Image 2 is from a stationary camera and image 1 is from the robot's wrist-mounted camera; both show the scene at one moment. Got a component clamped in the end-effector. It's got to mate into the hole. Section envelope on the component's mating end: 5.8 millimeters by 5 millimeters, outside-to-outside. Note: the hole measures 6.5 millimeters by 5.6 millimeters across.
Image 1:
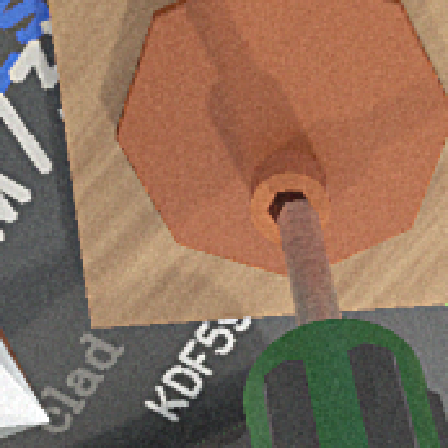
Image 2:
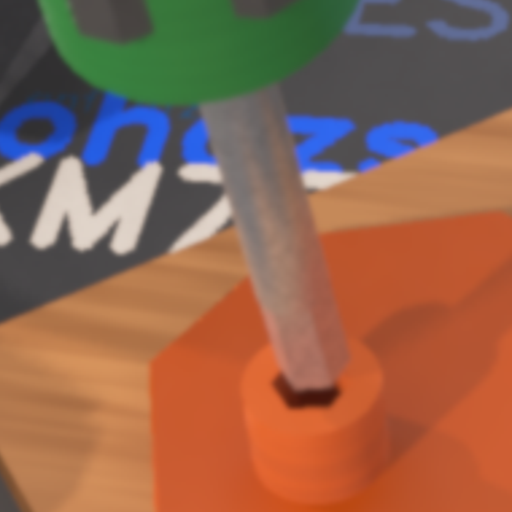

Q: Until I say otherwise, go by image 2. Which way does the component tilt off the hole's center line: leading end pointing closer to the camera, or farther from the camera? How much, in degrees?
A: farther, 6.4 deg
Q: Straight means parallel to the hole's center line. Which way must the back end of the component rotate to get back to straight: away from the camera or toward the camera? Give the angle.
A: Away from the camera, 6.4°
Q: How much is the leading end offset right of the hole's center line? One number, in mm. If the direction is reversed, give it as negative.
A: 1
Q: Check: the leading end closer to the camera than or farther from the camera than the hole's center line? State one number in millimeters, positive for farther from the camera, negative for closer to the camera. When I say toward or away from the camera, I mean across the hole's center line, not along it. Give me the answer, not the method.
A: -1
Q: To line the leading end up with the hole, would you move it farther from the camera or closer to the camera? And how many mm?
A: farther, 1 mm
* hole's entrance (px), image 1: [290, 209]
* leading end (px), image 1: [297, 215]
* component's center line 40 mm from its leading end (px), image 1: [331, 379]
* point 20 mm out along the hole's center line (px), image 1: [293, 271]
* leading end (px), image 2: [315, 364]
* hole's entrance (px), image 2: [311, 381]
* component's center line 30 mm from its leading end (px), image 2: [242, 109]
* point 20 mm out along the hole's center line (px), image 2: [283, 194]
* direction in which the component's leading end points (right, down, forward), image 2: [0.17, 0.71, 0.68]
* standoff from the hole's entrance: 3 mm
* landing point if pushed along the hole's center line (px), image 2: [318, 388]
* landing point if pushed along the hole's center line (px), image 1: [296, 207]
